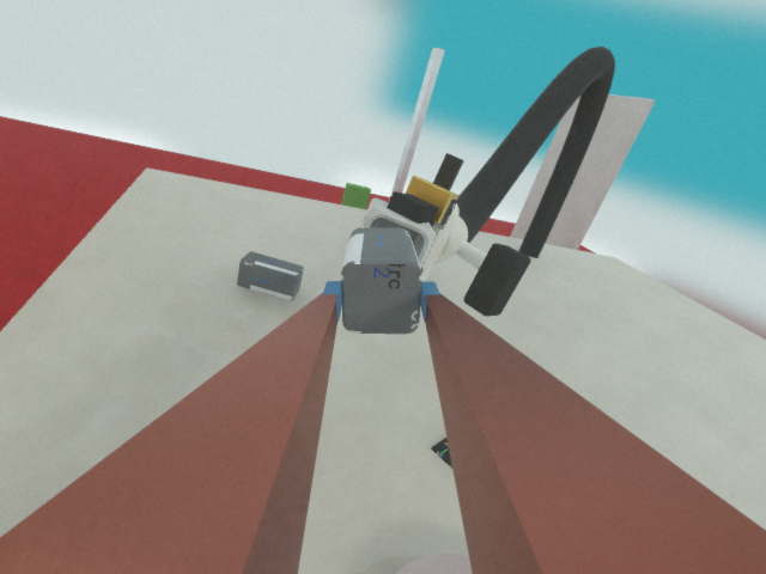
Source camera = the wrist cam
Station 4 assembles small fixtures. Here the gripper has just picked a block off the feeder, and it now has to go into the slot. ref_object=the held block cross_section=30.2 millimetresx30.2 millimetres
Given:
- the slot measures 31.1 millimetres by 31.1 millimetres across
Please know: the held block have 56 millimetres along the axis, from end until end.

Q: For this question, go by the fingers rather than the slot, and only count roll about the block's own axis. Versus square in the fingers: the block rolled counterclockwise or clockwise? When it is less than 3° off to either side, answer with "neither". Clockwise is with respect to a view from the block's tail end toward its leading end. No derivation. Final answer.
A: neither
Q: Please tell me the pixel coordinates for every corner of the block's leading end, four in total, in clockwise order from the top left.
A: [351, 229], [409, 229], [407, 282], [352, 282]
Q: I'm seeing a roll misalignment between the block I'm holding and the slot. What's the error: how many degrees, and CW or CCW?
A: 22.2° CCW
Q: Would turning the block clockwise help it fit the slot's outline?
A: Yes.
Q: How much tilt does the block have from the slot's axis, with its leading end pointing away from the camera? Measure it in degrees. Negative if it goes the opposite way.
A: -1.1
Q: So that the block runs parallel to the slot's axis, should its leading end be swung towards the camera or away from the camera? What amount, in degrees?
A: Away, 1.1°
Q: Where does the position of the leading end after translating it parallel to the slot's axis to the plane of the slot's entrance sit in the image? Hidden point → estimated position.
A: [380, 248]
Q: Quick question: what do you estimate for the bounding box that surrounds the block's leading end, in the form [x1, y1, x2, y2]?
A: [351, 229, 409, 282]
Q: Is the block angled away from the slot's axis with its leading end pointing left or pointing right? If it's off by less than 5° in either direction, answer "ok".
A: ok
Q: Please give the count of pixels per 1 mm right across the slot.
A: 1.8
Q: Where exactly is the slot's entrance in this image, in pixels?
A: [390, 252]
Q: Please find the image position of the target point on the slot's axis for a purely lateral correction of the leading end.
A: [391, 260]
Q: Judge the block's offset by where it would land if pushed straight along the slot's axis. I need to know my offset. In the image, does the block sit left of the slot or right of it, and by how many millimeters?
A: Left of it, 5.5 mm
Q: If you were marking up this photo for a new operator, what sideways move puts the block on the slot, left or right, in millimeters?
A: Right, 5.5 mm
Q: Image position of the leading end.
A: [380, 256]
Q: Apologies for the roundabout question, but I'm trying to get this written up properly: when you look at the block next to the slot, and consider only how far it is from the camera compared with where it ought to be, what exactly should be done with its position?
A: Move it farther from the camera
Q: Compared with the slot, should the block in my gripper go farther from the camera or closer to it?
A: It should go farther from the camera.
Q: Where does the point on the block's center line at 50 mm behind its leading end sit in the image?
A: [381, 293]
